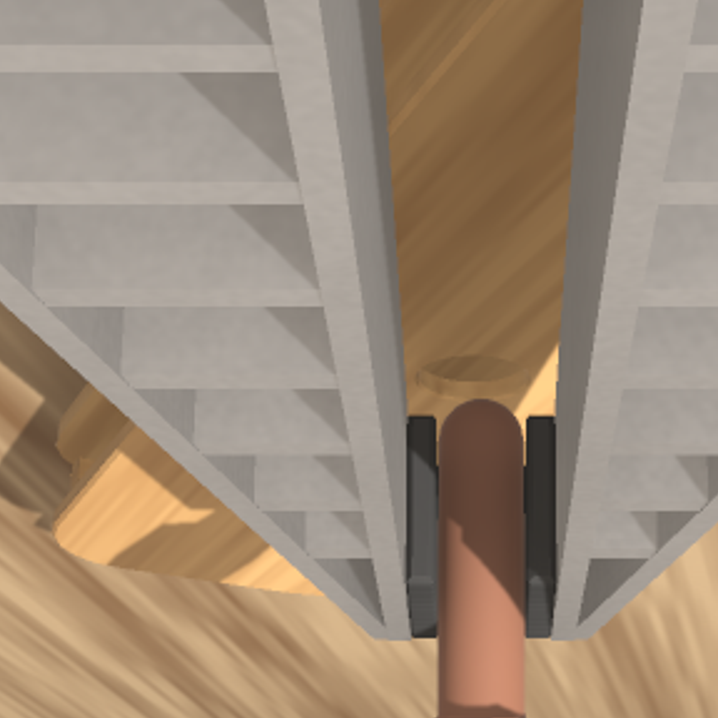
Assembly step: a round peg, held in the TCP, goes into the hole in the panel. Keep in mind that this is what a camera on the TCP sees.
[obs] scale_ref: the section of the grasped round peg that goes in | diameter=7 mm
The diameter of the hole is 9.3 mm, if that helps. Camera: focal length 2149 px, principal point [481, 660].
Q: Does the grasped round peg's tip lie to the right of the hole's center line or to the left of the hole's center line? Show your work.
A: Tip at [481, 402], hole at [472, 379]
Gap along the axis ≈ 3.1 mm
Pushed straight in, it lands at [481, 368]
Its miss has a component of 8.4 px right
Scale that way ≈ 11.91 px/mm
Offset = 8.4 / 11.91 = 0.7 mm
So: right
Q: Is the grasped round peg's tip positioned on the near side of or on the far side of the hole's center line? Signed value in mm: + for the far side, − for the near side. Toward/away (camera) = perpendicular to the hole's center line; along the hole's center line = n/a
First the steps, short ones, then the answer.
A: Tip at [481, 402], hole at [472, 379]
Gap along the axis ≈ 3.1 mm
Pushed straight in, it lands at [481, 368]
Its miss has a component of 10.9 px to the near side
Scale that way ≈ 4.87 px/mm
Offset = 10.9 / 4.87 = 2.2 mm
So: -2.2
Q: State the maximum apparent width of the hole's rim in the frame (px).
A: 109 px
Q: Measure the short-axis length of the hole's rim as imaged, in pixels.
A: 44 px
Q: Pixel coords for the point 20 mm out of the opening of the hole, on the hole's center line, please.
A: [471, 605]
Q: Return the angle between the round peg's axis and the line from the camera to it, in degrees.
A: 67 degrees
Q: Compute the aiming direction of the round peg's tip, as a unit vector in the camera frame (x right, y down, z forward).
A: [0.00, -0.96, 0.28]
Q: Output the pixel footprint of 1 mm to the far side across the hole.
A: 4.8
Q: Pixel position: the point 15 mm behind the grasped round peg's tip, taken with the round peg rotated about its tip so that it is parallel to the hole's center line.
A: [480, 574]
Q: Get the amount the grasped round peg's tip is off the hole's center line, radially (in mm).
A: 2.3 mm
